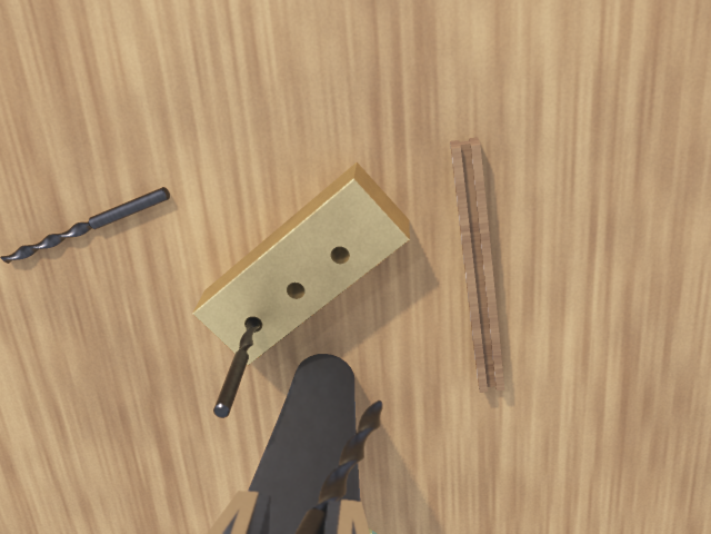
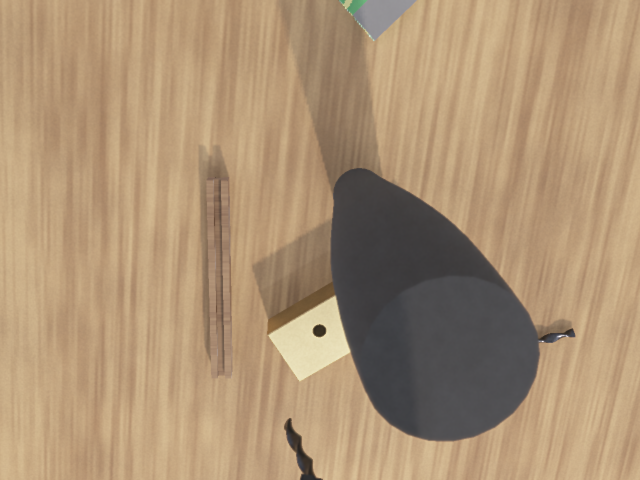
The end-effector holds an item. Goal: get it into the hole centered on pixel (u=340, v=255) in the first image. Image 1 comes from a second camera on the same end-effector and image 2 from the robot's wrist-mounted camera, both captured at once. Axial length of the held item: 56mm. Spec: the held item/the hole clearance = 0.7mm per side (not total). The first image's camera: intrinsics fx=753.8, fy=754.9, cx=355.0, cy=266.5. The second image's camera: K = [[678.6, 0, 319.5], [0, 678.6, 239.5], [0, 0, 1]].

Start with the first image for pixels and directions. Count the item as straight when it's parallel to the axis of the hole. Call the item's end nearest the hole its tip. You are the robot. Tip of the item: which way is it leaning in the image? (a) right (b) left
a

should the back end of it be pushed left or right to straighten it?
right

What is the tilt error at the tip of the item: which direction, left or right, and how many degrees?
Right, 15°

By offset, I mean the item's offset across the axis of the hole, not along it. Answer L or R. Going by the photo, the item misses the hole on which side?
R

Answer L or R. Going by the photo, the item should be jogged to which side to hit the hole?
L
